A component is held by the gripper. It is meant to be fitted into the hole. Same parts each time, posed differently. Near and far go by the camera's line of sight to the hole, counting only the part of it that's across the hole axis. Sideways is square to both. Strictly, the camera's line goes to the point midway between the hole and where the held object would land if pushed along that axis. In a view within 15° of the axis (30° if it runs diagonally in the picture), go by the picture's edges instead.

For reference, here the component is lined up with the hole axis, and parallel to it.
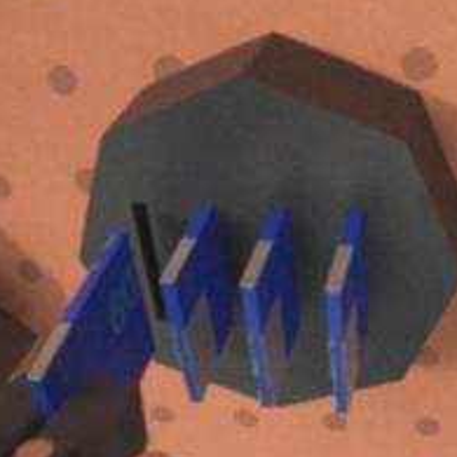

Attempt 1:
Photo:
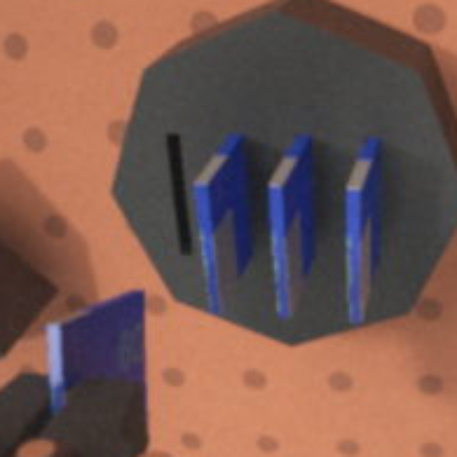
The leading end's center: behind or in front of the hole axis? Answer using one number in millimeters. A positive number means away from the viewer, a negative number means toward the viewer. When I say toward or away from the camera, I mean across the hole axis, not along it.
15
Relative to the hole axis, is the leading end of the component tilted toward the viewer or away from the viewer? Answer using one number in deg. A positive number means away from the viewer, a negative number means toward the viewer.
21.4

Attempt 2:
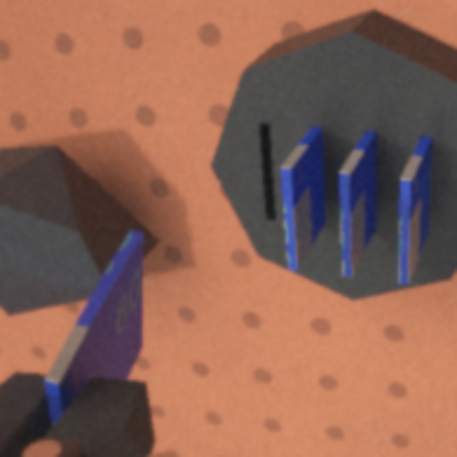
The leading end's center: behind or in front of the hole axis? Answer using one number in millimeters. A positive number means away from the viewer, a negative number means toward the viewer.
-7
